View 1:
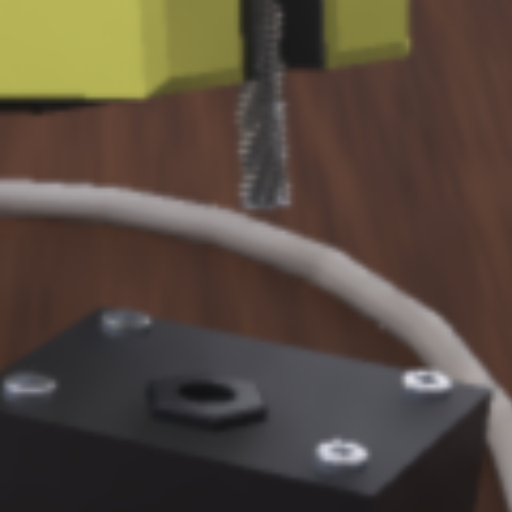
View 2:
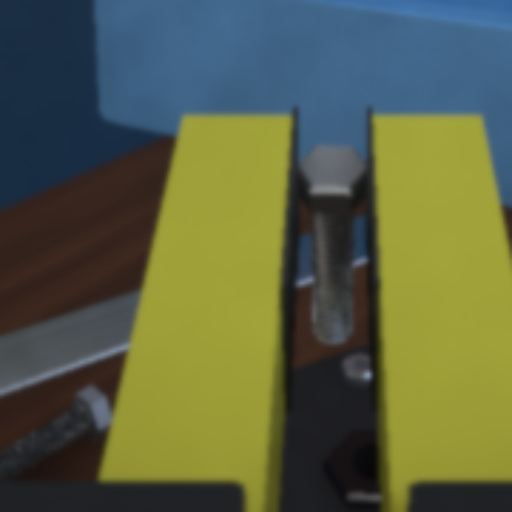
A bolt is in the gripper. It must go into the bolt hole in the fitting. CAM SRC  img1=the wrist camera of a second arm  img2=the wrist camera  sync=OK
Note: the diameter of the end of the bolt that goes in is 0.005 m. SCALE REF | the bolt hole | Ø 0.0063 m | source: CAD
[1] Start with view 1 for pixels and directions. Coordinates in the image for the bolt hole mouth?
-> [207, 392]

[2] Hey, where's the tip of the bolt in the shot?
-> [265, 205]

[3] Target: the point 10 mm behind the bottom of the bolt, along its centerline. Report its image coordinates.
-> [260, 103]

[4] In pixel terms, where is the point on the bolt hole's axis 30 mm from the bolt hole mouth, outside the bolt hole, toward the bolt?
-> [236, 103]

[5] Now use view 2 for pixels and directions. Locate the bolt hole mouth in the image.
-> [375, 461]

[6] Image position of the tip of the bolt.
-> [333, 329]

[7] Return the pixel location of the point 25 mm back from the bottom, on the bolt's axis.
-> [332, 168]

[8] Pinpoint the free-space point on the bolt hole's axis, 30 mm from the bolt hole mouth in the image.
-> [378, 245]

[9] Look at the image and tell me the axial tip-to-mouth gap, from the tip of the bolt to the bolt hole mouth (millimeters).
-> 18.8 mm

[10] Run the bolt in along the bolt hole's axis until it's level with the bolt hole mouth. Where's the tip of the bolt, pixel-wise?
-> [332, 462]

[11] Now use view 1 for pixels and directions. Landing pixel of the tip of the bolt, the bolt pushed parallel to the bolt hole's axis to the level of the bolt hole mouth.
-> [246, 383]

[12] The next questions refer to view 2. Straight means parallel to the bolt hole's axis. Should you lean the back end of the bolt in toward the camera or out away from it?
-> away

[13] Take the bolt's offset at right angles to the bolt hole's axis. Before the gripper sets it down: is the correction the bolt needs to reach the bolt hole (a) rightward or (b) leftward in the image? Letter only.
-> a

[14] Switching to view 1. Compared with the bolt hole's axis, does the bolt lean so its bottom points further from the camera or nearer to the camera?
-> Nearer

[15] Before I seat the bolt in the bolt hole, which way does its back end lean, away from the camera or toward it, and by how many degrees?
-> Away from the camera, by 10 degrees.
